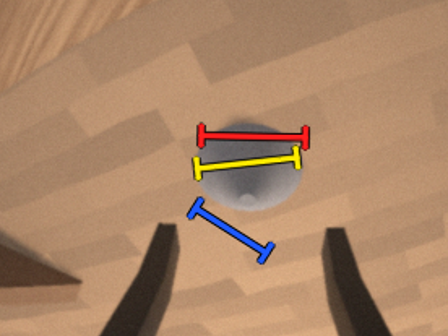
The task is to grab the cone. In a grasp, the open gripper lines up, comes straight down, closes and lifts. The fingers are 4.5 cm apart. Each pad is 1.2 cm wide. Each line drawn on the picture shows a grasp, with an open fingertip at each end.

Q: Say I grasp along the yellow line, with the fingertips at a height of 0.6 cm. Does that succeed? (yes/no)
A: no
